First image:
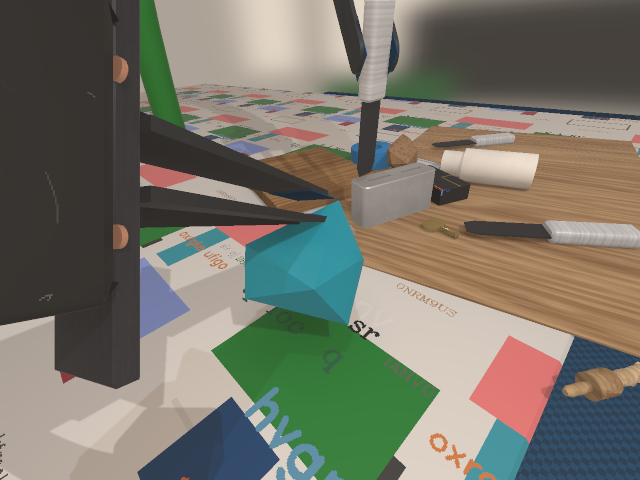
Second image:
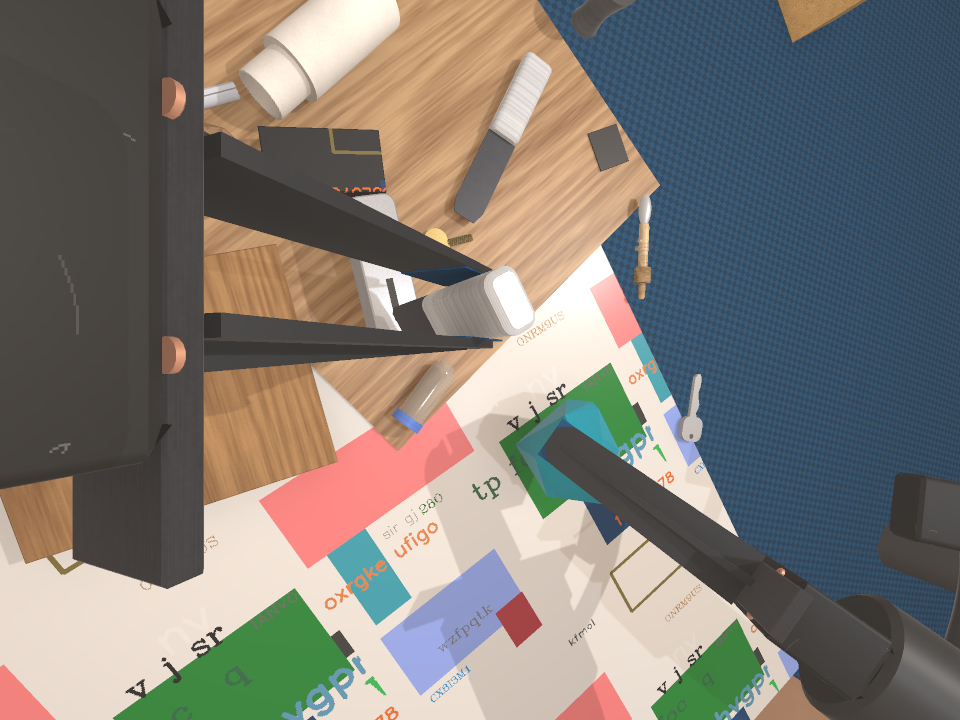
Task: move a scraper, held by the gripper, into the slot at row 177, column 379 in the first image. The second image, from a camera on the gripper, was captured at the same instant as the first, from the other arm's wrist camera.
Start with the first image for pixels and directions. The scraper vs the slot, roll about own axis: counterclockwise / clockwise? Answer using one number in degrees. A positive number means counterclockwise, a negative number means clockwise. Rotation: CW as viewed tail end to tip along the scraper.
16
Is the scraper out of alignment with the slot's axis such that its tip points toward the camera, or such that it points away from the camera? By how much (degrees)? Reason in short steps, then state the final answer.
If it were straight, the scraper would be seen about 69° from end-on
It's seen about 64° from end-on
Its tail end leans 69 - 64 = 5° toward the camera, so its tip points away from the camera
Answer: Away, 5°
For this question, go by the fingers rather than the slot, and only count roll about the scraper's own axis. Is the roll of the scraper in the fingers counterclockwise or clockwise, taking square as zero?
Counterclockwise
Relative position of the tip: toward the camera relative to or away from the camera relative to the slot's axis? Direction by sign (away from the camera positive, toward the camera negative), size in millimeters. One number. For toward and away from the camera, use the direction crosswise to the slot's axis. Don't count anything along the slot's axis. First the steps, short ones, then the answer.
Tip at (364, 174), slot at (379, 177)
Gap along the axis ≈ 5.9 mm
Pushed straight in, it lands at (364, 181)
Its miss has a component of 3.2 px toward the camera
Scale that way ≈ 0.44 px/mm
Offset = 3.2 / 0.44 = 7.3 mm
Answer: -7.3
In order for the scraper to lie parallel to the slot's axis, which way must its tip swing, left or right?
Right
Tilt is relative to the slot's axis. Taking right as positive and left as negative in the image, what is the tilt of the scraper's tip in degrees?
-4°
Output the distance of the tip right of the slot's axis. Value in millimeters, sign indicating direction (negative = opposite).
-12.4
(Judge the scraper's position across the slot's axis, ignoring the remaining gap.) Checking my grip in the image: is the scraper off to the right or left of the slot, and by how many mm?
Left, 12.4 mm
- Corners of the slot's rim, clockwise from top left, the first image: (367, 180), (388, 174), (391, 175), (369, 181)
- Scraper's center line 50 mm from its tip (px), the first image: (370, 112)
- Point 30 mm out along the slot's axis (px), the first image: (381, 142)
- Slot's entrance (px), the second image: (394, 299)
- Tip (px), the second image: (399, 326)
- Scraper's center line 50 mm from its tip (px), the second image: (433, 318)
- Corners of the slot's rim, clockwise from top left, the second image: (385, 279), (392, 277), (402, 319), (395, 321)
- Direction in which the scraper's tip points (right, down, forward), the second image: [-0.44, 0.00, 0.90]
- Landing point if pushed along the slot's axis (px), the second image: (397, 326)
